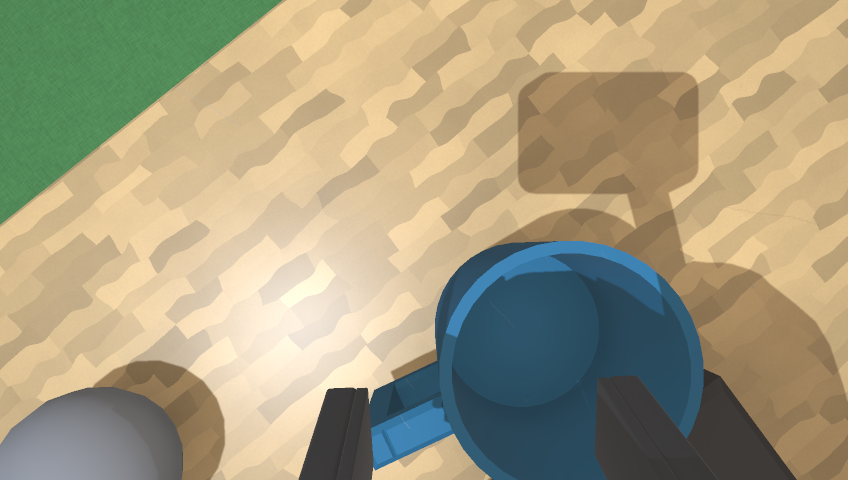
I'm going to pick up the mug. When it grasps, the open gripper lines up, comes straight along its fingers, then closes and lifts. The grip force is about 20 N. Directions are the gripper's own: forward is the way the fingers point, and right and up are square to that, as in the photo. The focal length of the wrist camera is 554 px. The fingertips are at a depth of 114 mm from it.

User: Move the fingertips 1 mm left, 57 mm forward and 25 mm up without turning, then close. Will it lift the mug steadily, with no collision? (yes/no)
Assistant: no

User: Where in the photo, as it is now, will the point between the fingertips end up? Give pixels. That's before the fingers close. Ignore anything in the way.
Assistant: (456, 236)

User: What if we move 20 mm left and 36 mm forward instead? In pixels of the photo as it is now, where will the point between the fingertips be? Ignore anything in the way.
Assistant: (394, 348)

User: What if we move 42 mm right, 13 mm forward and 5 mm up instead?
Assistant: (664, 359)
